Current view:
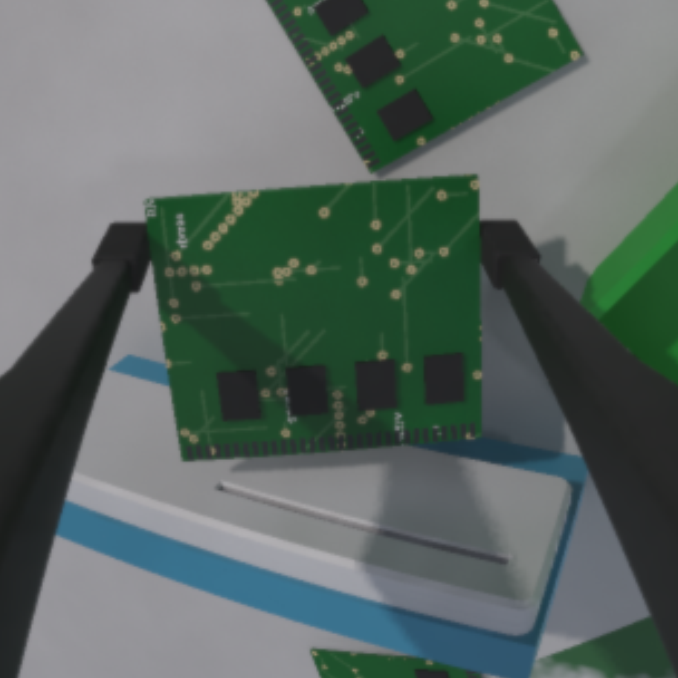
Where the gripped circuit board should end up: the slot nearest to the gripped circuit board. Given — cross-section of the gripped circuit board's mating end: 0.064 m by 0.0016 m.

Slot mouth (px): (357, 523)
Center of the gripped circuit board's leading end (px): (331, 450)
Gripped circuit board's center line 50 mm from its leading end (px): (314, 225)
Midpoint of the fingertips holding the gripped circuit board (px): (315, 238)
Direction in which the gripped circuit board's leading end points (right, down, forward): [0.06, 0.96, 0.27]
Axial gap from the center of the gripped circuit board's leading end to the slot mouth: 10.6 mm
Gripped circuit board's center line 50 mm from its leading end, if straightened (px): (334, 230)
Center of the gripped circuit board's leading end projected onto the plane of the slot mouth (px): (331, 489)
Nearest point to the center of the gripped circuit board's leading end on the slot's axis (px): (358, 483)
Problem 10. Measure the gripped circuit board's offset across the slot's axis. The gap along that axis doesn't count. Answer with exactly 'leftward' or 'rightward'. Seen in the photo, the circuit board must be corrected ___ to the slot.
rightward
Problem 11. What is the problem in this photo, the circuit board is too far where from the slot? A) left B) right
A
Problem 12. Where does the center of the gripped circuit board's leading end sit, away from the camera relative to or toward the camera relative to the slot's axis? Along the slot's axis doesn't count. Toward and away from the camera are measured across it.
Away
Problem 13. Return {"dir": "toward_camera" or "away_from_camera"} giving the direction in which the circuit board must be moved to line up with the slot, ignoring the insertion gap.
{"dir": "toward_camera"}
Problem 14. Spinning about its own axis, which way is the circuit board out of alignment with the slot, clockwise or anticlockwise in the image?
It's out anticlockwise.
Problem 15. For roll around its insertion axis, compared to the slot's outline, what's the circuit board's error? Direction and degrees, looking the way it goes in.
Counterclockwise 25.5°
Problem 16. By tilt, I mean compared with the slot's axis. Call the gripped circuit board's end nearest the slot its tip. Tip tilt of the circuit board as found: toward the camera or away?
As found, the tip is tilted 3.7° toward the camera.
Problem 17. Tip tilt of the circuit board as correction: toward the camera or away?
As correction, the tip should be tilted 3.7° away from the camera.
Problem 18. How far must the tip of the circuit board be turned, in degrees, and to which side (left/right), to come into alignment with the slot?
4.5 degrees, left
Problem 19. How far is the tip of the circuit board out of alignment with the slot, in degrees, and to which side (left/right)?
4.5 degrees, right
